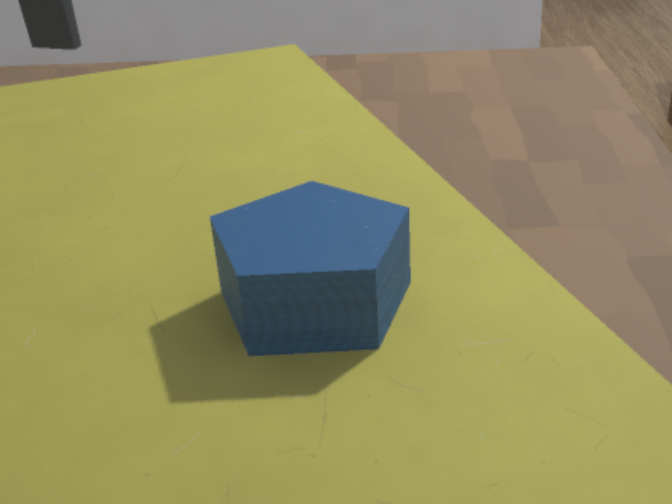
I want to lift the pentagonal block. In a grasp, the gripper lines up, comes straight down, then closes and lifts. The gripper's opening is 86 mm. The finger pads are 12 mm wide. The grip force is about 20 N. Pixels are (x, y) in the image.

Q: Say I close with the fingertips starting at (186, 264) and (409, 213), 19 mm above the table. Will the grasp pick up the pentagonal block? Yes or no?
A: Yes
